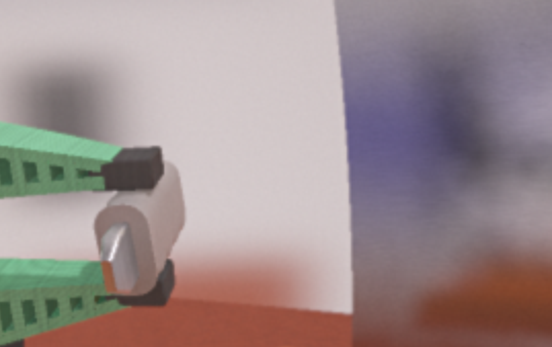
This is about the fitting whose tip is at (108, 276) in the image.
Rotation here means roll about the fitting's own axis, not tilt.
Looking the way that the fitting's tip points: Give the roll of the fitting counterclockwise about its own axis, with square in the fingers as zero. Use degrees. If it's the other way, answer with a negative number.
-4
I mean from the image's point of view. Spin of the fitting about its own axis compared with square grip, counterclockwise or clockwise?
counterclockwise
